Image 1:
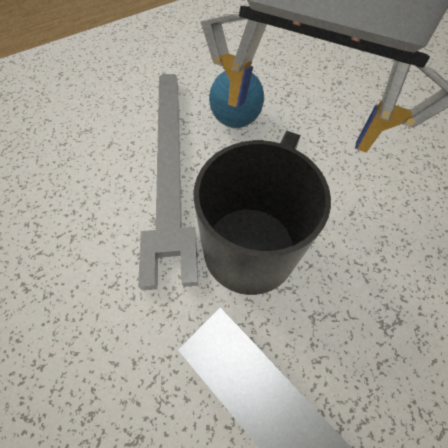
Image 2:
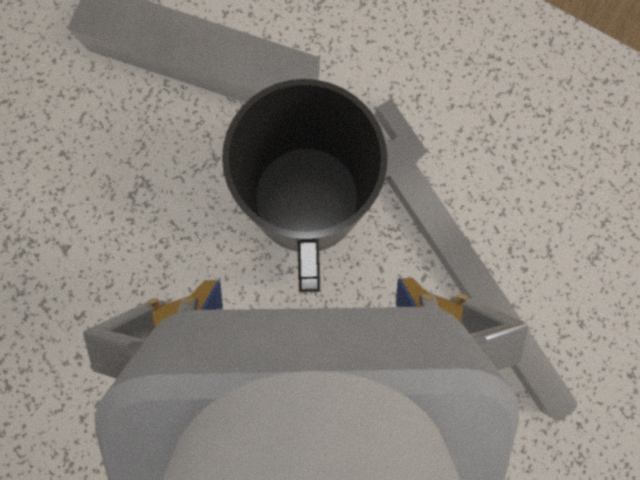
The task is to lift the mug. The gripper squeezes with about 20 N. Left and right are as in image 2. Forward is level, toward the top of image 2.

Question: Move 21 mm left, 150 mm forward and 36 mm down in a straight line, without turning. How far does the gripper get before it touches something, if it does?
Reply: About 52 mm
